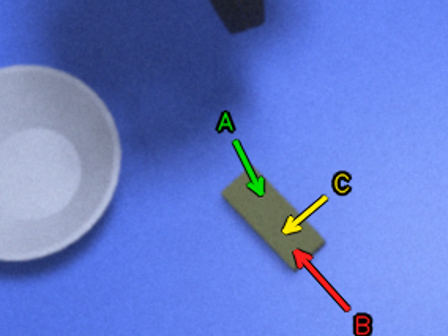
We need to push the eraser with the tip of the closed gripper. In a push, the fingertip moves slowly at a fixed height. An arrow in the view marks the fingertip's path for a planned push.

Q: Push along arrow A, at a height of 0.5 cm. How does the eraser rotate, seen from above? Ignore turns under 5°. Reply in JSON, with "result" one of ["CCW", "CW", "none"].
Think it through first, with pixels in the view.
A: The push goes from (235, 142) to (261, 193).
In the view, it goes mostly down.
The center of mass is at (273, 218).
The push's line passes through the center of mass.
Pushing down, through the center of mass, slides it with almost no turn.
Answer: {"result": "none"}
